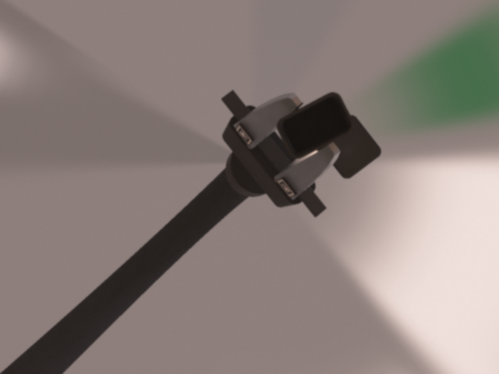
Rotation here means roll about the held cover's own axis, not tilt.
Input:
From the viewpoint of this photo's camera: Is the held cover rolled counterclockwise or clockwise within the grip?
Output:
clockwise
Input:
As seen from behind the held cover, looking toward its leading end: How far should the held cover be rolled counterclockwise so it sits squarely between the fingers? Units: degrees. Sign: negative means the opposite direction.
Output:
-11.0
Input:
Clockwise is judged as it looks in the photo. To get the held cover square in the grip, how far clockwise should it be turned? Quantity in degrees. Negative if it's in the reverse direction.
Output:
-11.0
